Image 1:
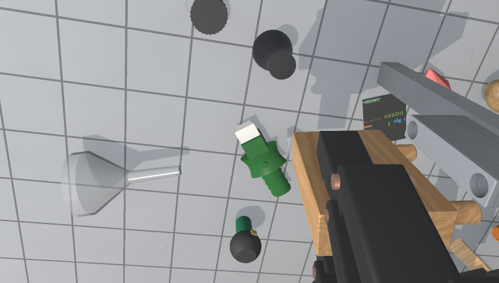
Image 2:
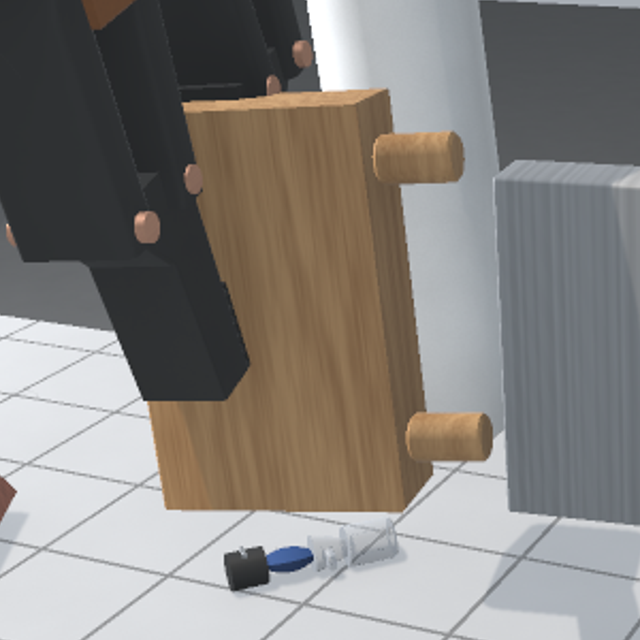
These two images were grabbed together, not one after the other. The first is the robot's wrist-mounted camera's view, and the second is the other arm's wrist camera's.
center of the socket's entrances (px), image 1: [440, 153]
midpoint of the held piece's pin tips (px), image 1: [439, 177]
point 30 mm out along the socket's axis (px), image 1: [373, 153]
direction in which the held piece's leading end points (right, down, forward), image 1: [1.00, -0.03, -0.01]
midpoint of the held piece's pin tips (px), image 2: [473, 300]
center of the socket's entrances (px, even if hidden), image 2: [511, 339]
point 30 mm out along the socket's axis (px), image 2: [347, 325]
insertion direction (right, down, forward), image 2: [0.97, 0.08, -0.25]
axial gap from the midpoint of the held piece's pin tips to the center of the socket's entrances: 4.1 mm
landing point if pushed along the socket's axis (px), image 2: [496, 302]
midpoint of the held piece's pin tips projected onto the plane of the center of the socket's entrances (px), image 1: [448, 177]
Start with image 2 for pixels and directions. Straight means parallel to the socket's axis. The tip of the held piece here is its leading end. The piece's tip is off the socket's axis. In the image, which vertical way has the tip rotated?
Up
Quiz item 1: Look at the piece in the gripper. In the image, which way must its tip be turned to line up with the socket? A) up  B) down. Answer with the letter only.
B
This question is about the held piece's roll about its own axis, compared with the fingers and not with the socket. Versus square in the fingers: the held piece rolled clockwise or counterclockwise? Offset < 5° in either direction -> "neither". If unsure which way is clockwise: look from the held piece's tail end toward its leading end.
counterclockwise
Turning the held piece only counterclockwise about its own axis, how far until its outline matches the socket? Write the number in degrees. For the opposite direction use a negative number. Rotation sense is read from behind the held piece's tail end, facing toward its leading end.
-3.3
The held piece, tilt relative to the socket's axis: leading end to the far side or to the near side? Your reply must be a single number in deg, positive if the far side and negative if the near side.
+2.2
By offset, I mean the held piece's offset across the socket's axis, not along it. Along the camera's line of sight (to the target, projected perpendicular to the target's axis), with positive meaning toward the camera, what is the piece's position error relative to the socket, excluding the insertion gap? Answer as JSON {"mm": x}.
{"mm": 9.3}
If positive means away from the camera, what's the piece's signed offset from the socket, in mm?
-9.3 mm
